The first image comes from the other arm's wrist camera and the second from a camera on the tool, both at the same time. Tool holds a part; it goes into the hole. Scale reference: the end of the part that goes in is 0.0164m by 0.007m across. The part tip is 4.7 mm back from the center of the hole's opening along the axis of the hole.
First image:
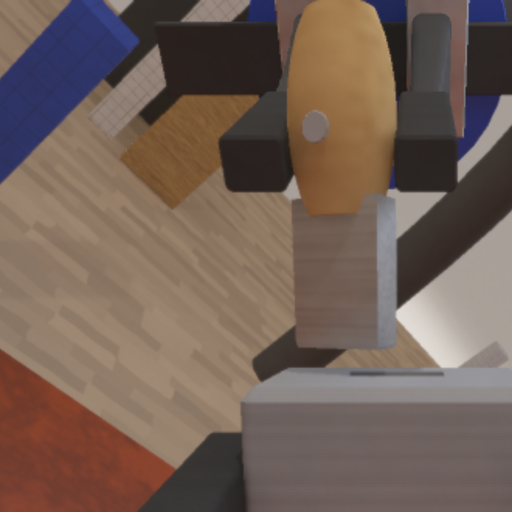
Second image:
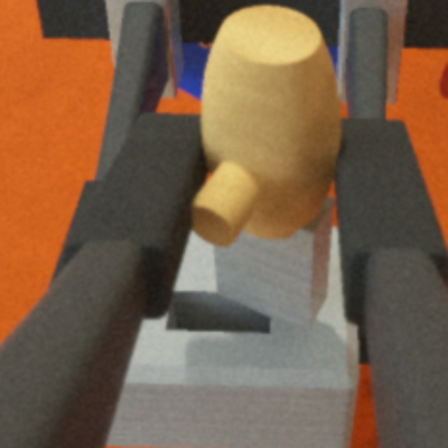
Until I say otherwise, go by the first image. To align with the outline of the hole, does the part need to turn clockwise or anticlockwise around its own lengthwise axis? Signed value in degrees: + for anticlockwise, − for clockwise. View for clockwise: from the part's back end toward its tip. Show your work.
Across its tip, its midline runs from x=309, y=346 to x=385, y=348
Matched to the hole, that would run from x=302, y=347 to x=390, y=347
So it's rolled about 24° clockwise
=> 24
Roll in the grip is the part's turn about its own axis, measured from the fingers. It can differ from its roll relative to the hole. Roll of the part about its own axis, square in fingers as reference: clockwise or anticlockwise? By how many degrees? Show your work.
Across its tip, its midline runs from x=309, y=346 to x=385, y=348
Square in the fingers, that would run from x=302, y=347 to x=390, y=347
So it's rolled about 24° clockwise
=> 24° clockwise
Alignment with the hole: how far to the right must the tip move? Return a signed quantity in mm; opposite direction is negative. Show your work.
Tip at x=346, y=347, hole at x=395, y=373
Gap along the axis ≈ 4.7 mm
Pushed straight in, it lands at x=346, y=373
Its miss has a component of 48.8 px to the left
Scale that way ≈ 5.64 px/mm
Offset = 48.8 / 5.64 = 8.7 mm
=> 8.7
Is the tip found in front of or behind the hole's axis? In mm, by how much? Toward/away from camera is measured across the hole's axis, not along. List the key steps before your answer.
The first image: tip at x=346, y=347, hole at x=395, y=373
The second image: tip at x=271, y=297, hole at x=219, y=311
Let g be the gap along the axis, d the offset away from the first image's camera, and s the offset to the right in the first image
s ≈ -8.7 mm
In the first image it looks 4.7 mm out along the axis: 0.99 g + 0.11 d = 4.7
In the second image it looks 1.2 mm out along the axis: 0.55 g - 0.83 d + 0.07 s = 1.2
Solving: g = 4.6 mm, d = 0.9 mm
=> 0.9 mm behind
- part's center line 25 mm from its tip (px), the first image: x=343, y=199
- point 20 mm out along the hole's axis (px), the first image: x=395, y=258
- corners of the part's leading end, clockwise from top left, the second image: x=239, y=264, x=324, y=300, x=306, y=332, x=219, y=295
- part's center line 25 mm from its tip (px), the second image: x=271, y=195
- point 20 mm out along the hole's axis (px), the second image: x=213, y=235
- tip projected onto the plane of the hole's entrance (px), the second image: x=272, y=313
